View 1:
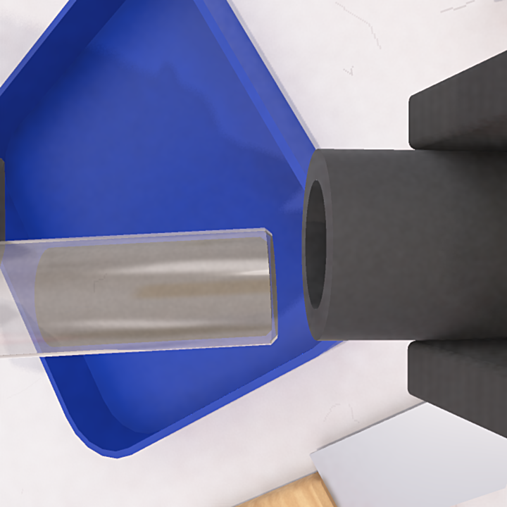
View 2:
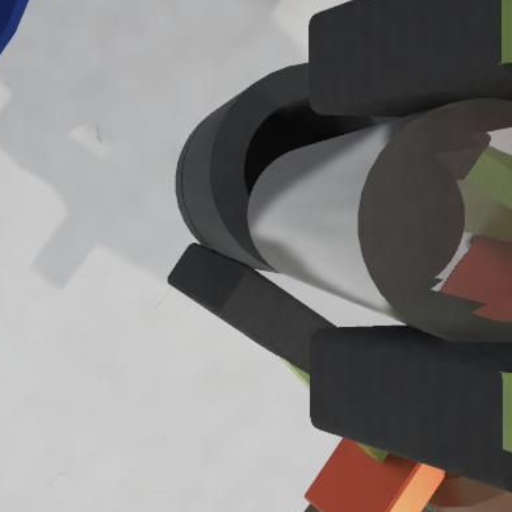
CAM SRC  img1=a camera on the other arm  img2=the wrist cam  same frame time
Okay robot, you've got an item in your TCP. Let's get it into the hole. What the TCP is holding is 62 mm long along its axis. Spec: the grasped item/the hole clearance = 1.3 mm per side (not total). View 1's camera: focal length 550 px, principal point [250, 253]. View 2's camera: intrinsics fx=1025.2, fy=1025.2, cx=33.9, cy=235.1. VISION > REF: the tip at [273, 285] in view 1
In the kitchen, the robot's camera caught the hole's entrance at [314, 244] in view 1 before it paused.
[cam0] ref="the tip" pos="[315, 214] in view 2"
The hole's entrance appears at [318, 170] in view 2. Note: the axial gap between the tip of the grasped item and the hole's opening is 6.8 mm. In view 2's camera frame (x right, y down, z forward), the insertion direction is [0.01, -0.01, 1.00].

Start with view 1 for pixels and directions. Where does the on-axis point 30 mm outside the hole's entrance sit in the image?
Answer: [129, 244]
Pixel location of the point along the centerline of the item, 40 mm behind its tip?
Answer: [22, 298]
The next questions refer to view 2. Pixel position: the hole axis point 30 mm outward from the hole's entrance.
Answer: [389, 155]
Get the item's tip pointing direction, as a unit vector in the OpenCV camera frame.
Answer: [0.07, -0.03, 1.00]
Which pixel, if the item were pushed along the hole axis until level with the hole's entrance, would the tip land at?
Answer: [302, 215]
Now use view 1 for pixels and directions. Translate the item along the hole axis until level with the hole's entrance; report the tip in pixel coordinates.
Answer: [316, 285]
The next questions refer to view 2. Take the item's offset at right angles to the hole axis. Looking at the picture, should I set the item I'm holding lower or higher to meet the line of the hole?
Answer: higher
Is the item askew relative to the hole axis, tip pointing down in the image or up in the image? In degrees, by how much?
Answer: Up, 1°
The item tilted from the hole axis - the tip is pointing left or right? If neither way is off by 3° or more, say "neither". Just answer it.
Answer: Right
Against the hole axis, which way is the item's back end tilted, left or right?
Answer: Left
